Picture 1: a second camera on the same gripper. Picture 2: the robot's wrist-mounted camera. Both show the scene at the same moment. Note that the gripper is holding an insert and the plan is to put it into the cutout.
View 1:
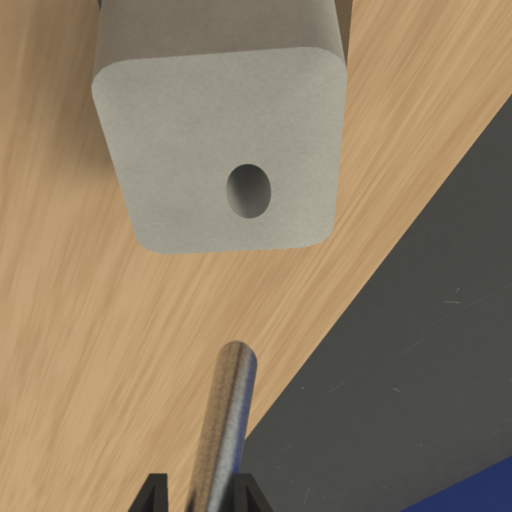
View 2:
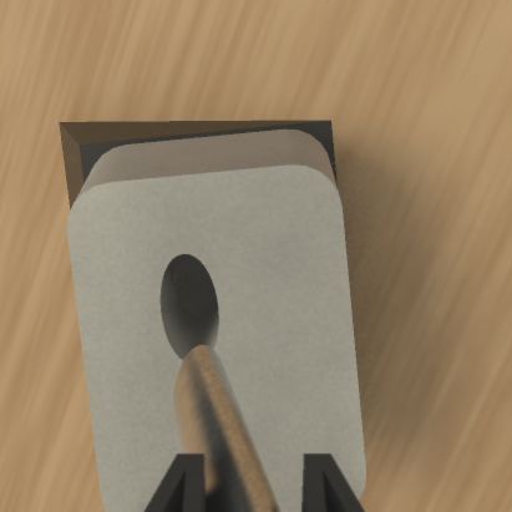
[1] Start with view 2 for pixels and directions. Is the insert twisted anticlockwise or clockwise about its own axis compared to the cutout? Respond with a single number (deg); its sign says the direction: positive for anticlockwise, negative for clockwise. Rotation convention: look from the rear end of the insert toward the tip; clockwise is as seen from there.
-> -6
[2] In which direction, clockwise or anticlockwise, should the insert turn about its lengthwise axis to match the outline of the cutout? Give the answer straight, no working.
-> Anticlockwise
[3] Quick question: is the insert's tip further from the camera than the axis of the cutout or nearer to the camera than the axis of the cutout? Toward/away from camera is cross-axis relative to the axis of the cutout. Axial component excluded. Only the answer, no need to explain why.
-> Nearer
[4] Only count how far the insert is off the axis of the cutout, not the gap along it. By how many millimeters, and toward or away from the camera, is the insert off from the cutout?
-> 3 mm toward the camera.
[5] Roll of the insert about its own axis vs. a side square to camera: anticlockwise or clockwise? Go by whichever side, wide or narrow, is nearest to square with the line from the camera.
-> Clockwise
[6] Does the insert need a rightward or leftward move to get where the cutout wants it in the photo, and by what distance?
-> Leftward, 3 mm
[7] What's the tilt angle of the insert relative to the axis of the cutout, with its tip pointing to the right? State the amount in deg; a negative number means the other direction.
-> -12
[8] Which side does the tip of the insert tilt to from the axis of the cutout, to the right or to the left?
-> Left
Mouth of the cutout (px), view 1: [248, 192]
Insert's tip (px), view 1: [237, 361]
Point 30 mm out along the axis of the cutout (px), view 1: [255, 326]
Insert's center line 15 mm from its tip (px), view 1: [221, 443]
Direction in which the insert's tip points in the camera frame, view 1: [0.21, -0.76, 0.62]
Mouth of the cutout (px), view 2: [189, 309]
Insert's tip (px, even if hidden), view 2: [200, 404]
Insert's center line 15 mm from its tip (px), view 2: [222, 471]
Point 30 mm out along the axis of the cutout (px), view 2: [177, 399]
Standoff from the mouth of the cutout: 36 mm
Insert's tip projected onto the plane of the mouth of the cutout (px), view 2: [210, 296]
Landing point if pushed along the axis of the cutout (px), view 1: [231, 198]
